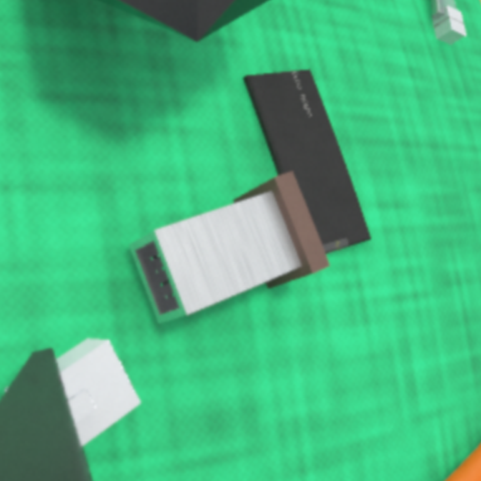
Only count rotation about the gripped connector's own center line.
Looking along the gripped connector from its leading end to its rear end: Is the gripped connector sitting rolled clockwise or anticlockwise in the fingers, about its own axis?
Clockwise
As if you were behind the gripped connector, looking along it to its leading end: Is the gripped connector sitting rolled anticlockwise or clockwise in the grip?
Anticlockwise
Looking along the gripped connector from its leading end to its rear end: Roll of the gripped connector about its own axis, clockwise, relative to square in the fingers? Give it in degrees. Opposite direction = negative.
13
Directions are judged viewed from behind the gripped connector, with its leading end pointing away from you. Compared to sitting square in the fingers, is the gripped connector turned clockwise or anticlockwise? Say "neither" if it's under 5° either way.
Anticlockwise
